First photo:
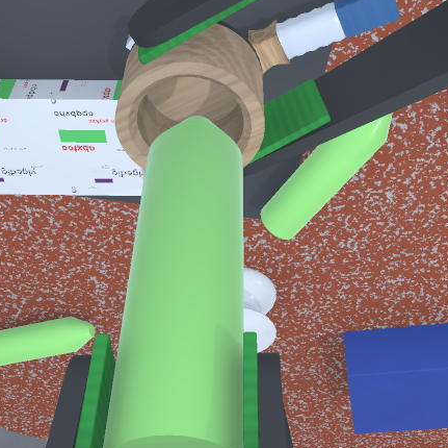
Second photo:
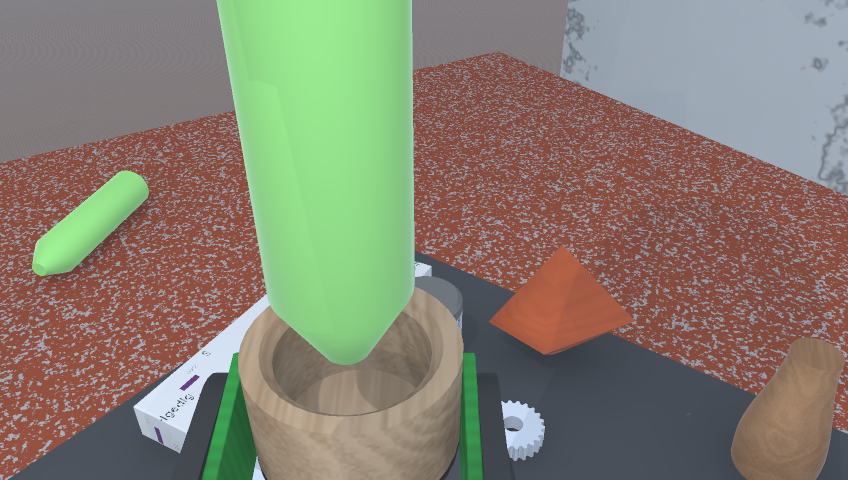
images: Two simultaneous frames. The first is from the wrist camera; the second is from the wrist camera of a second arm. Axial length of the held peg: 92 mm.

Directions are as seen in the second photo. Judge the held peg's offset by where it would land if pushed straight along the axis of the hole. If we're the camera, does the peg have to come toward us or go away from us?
away from us

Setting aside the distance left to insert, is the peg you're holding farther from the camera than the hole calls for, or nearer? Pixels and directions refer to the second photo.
Nearer

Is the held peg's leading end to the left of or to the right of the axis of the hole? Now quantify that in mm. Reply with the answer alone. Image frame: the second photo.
0.8 mm left
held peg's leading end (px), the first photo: [197, 128]
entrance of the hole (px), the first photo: [190, 127]
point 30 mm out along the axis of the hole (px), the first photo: [183, 206]
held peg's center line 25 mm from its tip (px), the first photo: [193, 193]
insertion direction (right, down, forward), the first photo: [-0.01, -0.68, 0.73]
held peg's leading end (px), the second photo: [347, 347]
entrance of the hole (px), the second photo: [352, 344]
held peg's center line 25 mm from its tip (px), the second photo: [336, 224]
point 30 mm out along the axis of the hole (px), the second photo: [339, 195]
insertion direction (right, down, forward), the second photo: [0.00, 0.82, 0.57]
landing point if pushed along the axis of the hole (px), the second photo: [347, 352]
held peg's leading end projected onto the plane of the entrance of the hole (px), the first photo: [197, 125]

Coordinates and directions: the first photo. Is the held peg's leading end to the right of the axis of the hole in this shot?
yes

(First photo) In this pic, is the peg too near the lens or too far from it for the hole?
Too near

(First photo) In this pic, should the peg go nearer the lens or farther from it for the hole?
Farther
